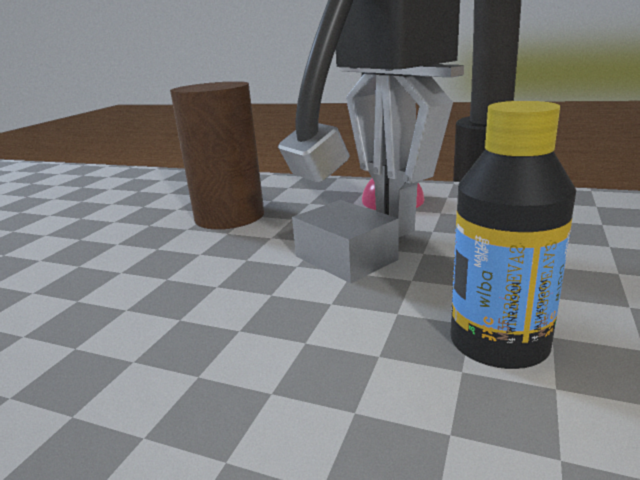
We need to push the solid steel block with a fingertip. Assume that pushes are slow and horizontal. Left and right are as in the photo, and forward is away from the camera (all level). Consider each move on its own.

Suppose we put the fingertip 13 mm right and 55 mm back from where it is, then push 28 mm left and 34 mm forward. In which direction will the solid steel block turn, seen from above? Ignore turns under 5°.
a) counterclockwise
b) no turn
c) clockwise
a

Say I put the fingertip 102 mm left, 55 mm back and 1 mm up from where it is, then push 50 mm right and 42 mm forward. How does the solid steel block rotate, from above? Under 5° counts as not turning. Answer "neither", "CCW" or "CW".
CW

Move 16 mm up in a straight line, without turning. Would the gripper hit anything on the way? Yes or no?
No
